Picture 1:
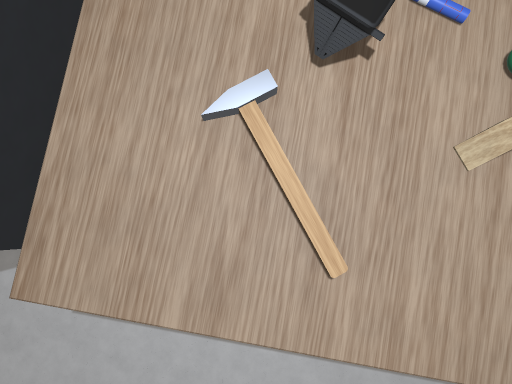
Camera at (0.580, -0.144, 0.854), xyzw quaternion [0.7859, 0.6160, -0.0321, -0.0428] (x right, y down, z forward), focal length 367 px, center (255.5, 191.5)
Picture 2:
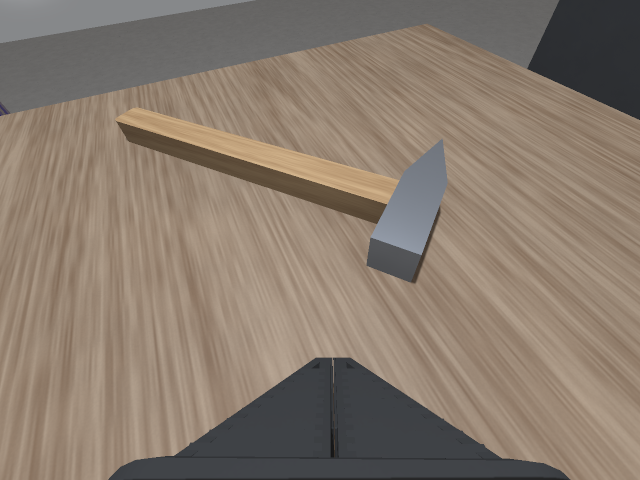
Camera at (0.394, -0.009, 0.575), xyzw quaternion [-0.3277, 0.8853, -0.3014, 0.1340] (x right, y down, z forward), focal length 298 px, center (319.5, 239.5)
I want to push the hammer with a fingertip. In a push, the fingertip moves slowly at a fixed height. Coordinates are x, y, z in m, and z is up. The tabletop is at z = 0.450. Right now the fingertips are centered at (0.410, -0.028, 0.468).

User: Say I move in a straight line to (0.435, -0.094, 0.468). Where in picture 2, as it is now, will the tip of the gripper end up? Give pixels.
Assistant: (383, 228)

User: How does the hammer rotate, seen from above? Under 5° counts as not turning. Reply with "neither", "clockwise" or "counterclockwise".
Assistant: neither

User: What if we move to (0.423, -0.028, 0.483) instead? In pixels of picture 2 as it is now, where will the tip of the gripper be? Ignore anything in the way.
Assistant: (301, 339)

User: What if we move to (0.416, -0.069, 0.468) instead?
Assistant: (385, 287)

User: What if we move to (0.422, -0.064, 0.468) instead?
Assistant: (367, 287)
